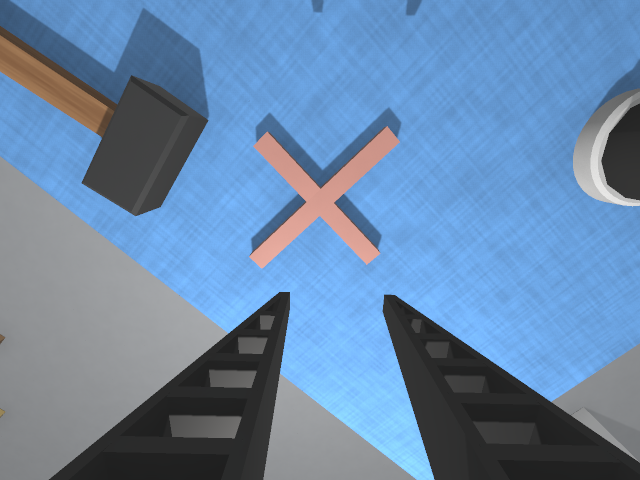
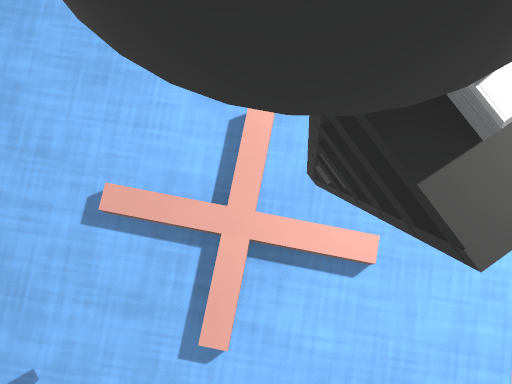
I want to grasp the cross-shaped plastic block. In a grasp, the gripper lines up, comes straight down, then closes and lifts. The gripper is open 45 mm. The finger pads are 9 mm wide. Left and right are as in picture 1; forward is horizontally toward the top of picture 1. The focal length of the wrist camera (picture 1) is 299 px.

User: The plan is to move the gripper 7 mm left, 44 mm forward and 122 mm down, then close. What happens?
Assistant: A finger hits the cross-shaped plastic block on the way in.

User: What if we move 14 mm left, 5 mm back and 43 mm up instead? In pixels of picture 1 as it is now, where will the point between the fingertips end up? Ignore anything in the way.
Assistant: [302, 375]

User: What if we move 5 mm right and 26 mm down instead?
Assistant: [343, 278]
